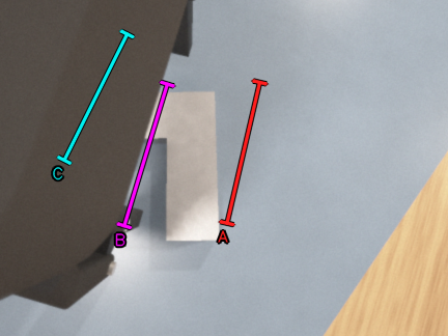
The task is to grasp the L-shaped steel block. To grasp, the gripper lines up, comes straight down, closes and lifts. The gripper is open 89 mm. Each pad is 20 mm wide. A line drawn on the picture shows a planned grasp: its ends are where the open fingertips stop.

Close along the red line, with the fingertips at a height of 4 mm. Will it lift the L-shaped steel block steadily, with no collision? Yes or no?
No
